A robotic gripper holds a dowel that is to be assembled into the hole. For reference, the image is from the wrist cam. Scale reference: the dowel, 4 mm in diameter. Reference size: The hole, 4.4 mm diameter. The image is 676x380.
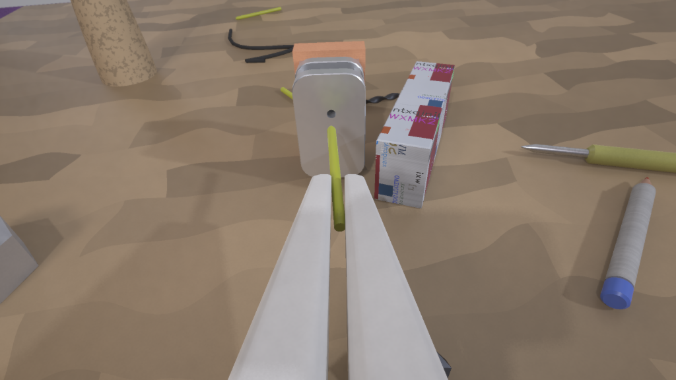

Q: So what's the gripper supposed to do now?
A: Swing the dowel's back end 3 deg left, pivoting on its tip. Move the dowel 2.4 mm toward the camera. Then guide it straight in.
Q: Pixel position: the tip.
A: [331, 127]
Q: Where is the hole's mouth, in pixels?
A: [331, 114]
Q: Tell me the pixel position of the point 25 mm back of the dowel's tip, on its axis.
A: [333, 158]
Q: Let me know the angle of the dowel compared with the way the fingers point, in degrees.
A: 3
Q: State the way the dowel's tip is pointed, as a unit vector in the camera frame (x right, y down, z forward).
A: [-0.06, -0.64, 0.77]
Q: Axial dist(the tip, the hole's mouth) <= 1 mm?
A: no
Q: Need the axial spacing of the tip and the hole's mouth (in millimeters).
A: 8.7
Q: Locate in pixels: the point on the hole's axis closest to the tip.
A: [331, 123]
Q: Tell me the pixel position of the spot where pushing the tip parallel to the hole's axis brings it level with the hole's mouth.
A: [331, 118]
